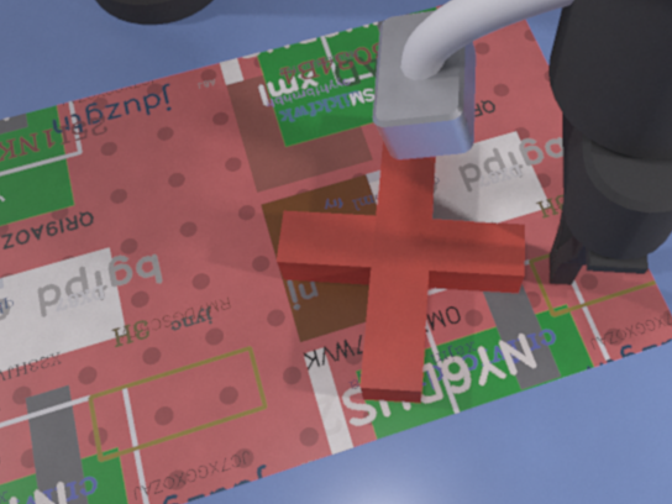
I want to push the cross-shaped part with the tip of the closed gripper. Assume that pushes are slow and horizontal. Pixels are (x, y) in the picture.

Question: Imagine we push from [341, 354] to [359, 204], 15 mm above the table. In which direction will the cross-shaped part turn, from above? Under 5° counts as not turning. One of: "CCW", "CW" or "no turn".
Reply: CW

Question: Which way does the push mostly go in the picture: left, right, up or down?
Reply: up
